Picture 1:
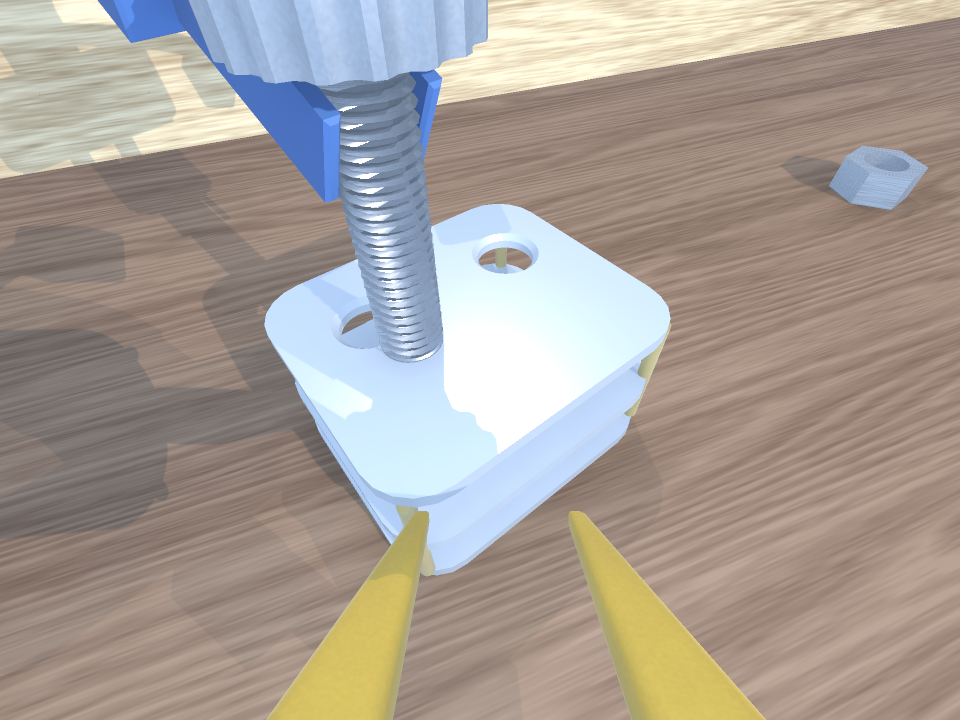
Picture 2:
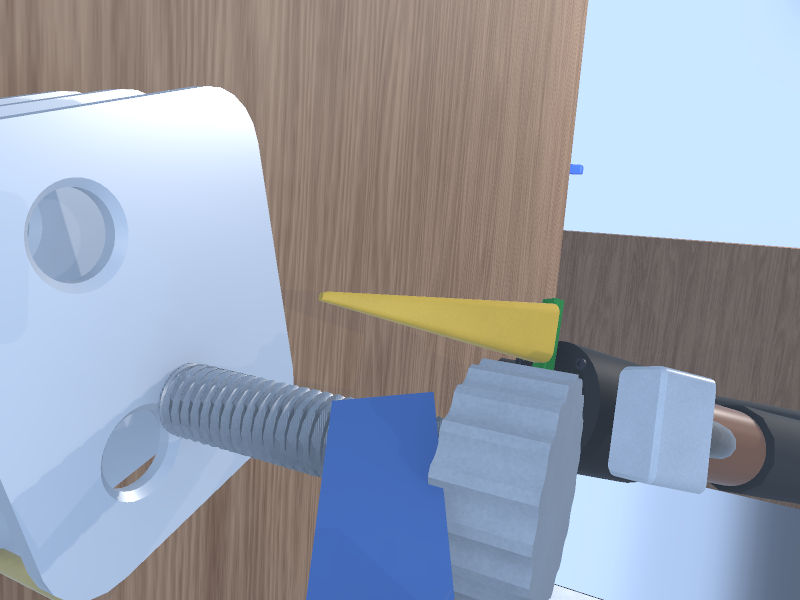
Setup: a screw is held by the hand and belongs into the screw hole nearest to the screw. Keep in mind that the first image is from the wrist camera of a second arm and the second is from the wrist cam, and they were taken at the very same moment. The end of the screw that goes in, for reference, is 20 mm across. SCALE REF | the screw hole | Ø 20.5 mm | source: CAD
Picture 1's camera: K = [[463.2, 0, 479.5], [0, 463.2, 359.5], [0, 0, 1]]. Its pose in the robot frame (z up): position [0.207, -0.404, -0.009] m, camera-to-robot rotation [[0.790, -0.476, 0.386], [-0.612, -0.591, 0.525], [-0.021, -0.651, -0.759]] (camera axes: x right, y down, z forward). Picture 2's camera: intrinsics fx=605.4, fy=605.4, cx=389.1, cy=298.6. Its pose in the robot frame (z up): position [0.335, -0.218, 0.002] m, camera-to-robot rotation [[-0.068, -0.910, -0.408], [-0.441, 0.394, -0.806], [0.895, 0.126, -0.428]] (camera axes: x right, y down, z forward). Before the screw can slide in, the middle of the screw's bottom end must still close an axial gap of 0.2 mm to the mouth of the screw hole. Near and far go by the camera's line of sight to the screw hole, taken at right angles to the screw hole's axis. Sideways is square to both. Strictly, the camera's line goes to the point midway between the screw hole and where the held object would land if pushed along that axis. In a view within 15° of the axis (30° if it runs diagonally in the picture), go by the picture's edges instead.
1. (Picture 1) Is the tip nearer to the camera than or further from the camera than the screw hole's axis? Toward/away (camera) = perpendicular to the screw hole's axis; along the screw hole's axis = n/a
nearer

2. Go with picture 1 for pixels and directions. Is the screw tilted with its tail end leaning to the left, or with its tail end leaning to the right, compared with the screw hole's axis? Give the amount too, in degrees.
0°

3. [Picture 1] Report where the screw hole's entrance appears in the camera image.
(369, 320)

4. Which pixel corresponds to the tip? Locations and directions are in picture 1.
(412, 340)

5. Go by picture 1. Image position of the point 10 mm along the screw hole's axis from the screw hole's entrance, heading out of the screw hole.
(363, 296)

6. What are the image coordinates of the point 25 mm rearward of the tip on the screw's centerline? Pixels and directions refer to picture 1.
(400, 275)

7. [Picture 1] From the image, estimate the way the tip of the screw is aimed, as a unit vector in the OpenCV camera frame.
[0.02, 0.65, 0.76]

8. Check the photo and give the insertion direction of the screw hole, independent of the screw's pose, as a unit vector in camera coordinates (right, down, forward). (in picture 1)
[0.02, 0.65, 0.76]

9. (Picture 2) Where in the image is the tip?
(184, 398)

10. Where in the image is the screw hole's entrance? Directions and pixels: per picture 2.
(143, 452)

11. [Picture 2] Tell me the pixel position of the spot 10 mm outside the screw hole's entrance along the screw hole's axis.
(172, 461)

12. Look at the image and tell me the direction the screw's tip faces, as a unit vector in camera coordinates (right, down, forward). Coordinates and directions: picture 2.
[-0.89, -0.12, 0.43]

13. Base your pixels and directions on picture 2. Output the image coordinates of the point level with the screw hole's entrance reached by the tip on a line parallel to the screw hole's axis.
(184, 398)

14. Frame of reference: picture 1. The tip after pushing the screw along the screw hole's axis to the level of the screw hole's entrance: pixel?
(412, 340)
